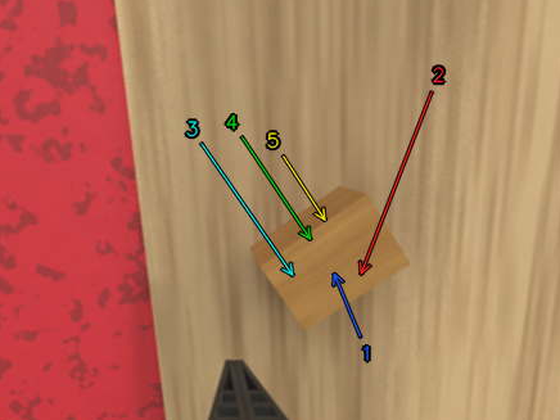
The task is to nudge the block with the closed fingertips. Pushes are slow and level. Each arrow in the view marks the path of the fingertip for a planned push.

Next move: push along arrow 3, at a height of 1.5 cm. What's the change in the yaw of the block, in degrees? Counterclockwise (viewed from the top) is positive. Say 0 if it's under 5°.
38
